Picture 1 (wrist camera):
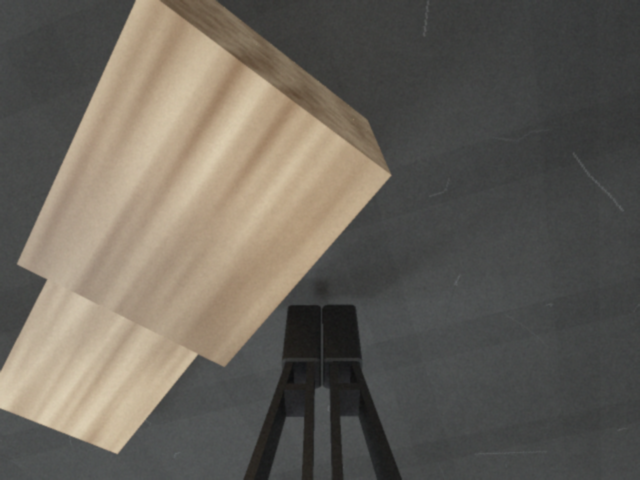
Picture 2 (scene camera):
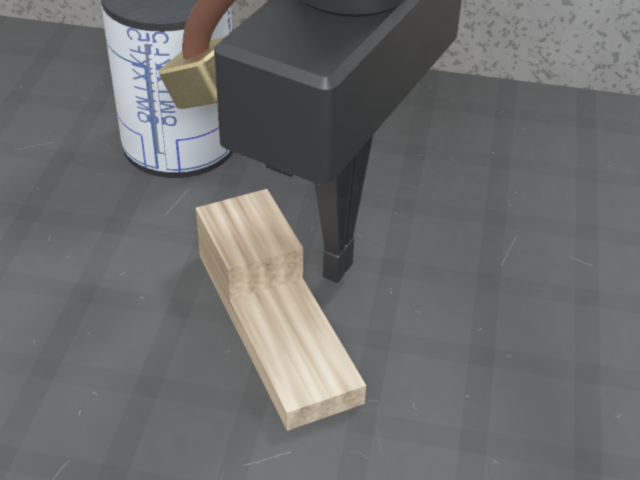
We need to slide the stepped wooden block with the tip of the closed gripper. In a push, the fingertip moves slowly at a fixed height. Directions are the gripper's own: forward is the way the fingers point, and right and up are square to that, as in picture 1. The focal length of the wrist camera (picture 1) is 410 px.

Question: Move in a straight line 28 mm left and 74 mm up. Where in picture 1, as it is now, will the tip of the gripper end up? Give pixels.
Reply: [173, 13]

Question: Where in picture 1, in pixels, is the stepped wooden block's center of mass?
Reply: [170, 252]

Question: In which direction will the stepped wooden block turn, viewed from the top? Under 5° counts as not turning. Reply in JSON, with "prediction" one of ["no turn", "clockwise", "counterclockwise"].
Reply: {"prediction": "counterclockwise"}
